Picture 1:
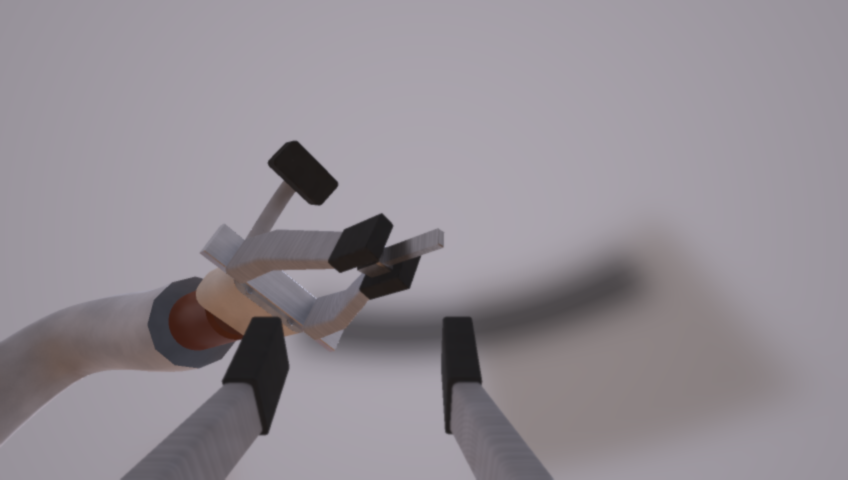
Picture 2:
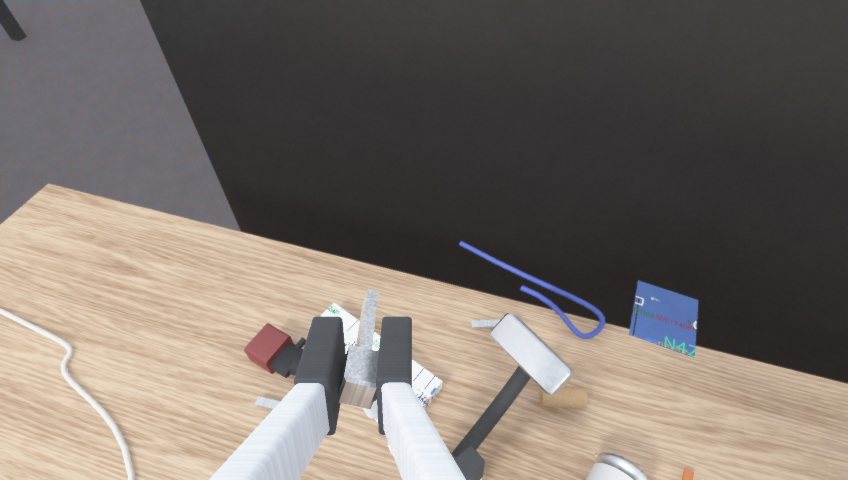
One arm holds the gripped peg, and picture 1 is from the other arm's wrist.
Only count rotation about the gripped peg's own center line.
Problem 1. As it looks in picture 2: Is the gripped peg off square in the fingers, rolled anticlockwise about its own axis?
no
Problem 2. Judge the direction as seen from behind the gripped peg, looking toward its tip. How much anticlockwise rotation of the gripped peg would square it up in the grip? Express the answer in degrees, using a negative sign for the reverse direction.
18.1
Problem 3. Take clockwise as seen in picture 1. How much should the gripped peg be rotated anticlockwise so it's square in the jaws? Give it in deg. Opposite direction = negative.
-18.1
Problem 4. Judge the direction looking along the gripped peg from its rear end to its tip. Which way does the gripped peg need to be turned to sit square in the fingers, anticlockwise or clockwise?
anticlockwise
